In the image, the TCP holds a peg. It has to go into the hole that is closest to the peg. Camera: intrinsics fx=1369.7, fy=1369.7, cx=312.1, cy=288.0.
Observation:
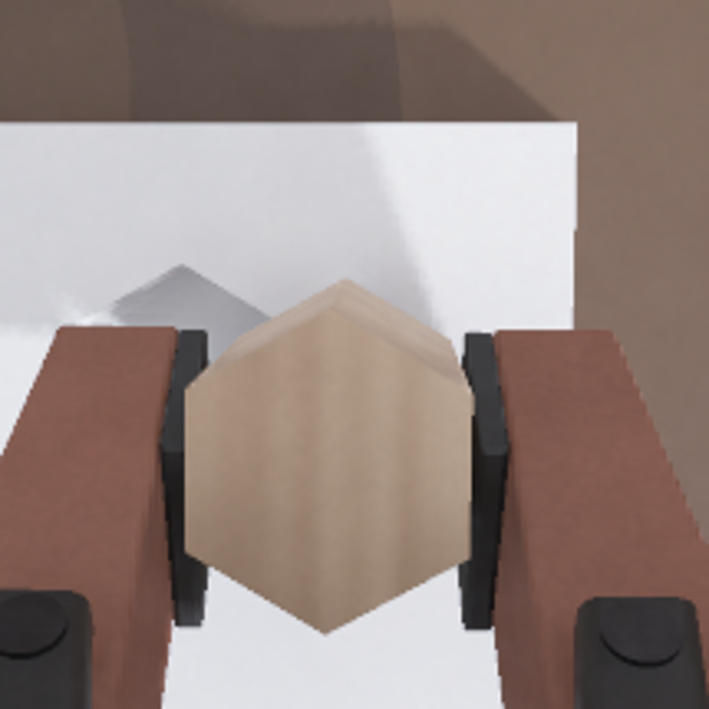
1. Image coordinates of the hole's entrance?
(181, 399)
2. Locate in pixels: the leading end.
(344, 398)
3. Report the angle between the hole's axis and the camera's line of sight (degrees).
16
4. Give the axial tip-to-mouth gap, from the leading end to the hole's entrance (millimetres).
2.1
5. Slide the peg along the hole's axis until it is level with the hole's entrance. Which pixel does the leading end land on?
(346, 395)
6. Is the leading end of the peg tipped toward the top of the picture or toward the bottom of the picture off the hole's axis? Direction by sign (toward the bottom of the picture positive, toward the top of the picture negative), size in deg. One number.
0
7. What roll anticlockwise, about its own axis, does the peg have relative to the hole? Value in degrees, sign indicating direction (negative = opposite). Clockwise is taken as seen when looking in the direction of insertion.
0
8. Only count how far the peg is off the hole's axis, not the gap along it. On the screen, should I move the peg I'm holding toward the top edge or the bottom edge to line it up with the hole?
bottom
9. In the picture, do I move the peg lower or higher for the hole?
Move it lower in the picture.
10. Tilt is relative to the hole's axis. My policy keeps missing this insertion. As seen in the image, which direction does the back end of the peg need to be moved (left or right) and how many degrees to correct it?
Left, 4 degrees
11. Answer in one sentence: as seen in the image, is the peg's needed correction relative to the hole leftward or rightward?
Its needed correction is leftward.
